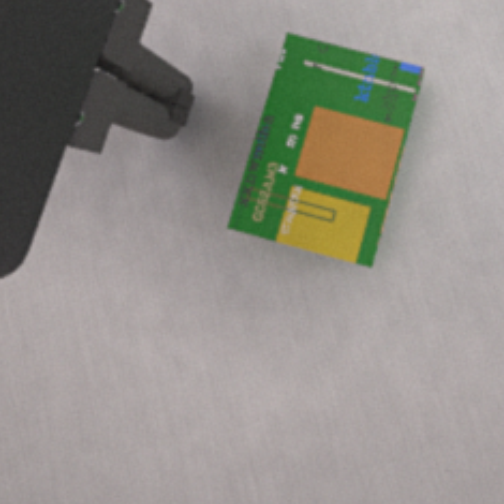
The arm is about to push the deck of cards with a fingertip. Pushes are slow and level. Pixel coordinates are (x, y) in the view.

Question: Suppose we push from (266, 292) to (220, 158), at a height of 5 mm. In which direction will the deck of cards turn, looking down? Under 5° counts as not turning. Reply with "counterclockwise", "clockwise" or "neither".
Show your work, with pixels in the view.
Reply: In the view, it goes mostly up.
The center of mass is at (330, 148).
The push's line passes left of the center of mass.
Pushing up, left of the center of mass, turns it clockwise.
Answer: clockwise
